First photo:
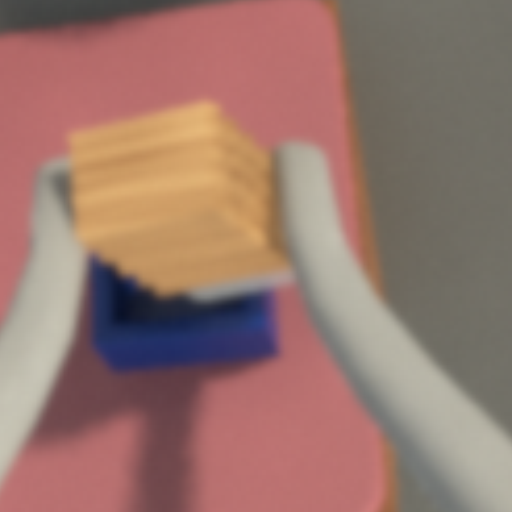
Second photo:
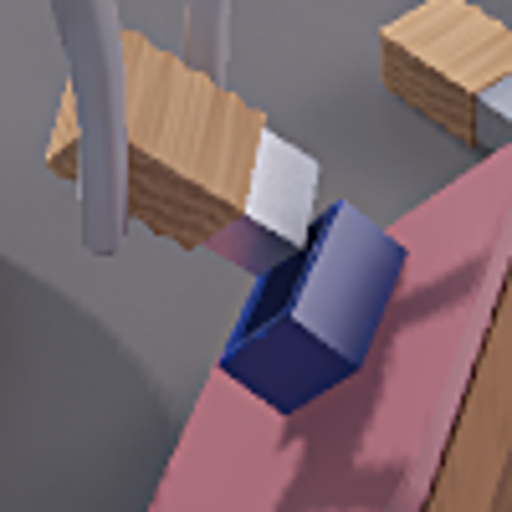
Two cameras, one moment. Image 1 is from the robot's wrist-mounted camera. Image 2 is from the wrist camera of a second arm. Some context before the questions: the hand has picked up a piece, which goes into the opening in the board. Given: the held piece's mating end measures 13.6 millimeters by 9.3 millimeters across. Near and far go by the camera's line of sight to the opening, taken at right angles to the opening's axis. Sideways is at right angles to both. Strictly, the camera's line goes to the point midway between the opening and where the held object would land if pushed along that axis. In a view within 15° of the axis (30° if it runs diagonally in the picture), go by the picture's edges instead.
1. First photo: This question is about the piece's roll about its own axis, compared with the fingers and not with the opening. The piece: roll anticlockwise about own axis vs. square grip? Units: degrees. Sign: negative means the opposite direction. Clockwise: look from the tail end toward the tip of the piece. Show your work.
Across its tip, its midline runs from (248, 215) to (257, 289)
Square in the fingers, that would run from (249, 215) to (256, 289)
So it's rolled about 1° anticlockwise
So: +1
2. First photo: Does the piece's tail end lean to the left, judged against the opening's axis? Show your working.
Tip at (252, 252)
30 mm back along its center line: (148, 177)
If it were straight, that would be at (205, 147)
The difference has a component of 64.3 px to the left
At about 10.08 px/mm, that's 64.3 / 10.08 = 6.4 mm
Its tail end leans asin(6.4 / 30) = 12° that way, so its tip points to the right
So: yes
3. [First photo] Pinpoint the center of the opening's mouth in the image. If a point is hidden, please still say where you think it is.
(174, 270)
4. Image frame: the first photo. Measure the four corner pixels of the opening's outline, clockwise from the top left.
(108, 233), (236, 218), (243, 308), (111, 322)
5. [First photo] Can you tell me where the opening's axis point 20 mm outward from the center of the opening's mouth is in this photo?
(137, 206)
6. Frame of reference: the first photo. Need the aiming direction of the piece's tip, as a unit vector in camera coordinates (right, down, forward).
[0.44, 0.34, 0.83]
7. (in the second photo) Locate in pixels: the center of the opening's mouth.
(278, 281)
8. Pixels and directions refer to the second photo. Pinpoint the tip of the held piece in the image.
(289, 221)
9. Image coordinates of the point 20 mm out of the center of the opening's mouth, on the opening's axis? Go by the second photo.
(151, 184)
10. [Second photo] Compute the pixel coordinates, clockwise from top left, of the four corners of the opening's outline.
(273, 256), (323, 219), (283, 307), (232, 343)
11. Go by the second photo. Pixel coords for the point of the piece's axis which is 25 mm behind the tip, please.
(130, 124)
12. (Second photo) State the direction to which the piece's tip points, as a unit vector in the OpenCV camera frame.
[0.74, 0.42, 0.53]
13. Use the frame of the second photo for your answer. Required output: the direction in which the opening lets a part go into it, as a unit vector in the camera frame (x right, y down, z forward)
[0.74, 0.56, 0.37]
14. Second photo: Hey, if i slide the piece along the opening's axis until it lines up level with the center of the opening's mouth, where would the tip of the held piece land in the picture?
(300, 229)
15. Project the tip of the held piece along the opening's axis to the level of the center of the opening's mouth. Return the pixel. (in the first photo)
(255, 257)
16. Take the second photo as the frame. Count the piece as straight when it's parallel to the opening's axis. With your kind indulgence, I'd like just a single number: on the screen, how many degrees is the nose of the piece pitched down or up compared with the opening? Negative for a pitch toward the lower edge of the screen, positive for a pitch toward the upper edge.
+6°
